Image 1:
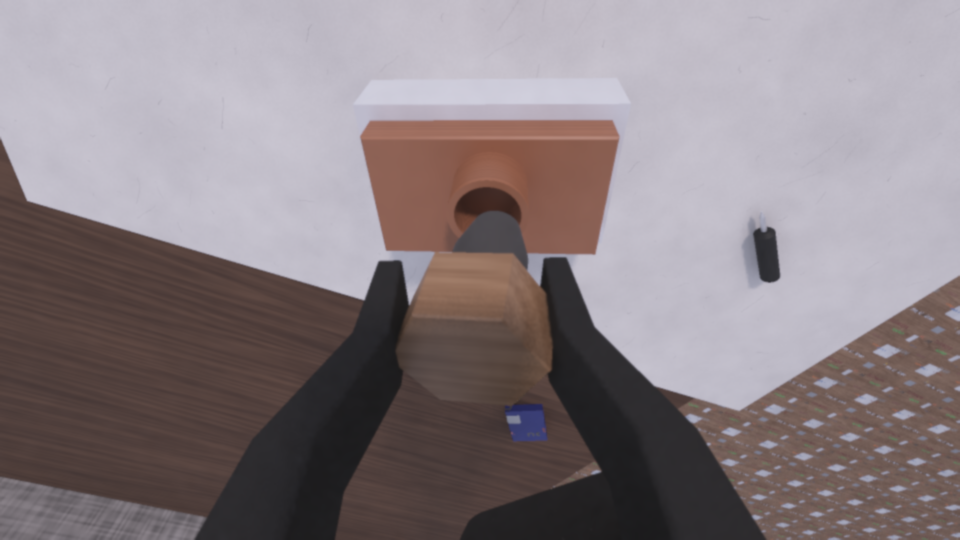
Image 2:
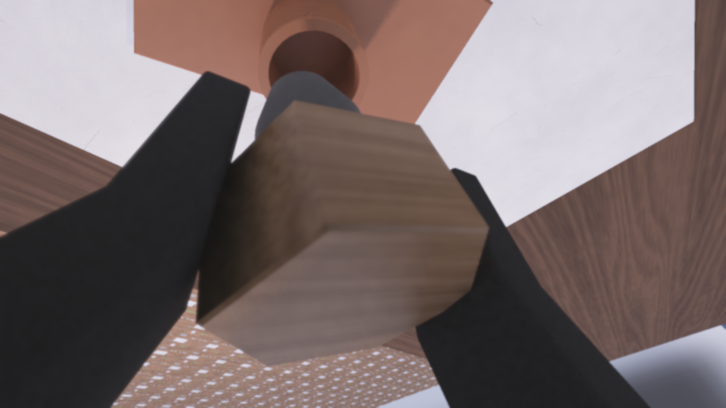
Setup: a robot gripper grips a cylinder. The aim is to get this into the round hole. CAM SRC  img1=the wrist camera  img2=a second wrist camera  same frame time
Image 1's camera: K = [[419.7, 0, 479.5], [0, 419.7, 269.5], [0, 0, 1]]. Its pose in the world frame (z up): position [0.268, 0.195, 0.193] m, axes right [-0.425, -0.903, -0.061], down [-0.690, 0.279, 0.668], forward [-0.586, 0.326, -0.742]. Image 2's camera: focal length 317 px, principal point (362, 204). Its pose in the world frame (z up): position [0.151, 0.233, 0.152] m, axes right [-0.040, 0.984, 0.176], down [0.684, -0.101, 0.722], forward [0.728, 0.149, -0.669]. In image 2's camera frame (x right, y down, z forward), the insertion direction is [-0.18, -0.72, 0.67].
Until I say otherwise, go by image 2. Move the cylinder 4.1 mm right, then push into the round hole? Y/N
No. Tilt the cylinder's back end 6° left, pivoting on its tip. Then make that move, and guide it straight in.
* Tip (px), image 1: (496, 231)
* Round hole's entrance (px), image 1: (487, 216)
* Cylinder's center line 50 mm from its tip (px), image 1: (469, 351)
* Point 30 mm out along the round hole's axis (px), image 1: (482, 272)
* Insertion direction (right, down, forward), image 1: [0.06, -0.67, 0.74]
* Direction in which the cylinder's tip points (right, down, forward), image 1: [0.16, -0.67, 0.72]
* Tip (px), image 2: (302, 103)
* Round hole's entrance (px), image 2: (315, 79)
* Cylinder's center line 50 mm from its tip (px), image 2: (353, 282)
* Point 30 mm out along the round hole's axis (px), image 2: (326, 144)
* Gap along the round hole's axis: 11.7 mm
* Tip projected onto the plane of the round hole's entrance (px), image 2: (300, 81)
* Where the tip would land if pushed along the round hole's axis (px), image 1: (497, 211)
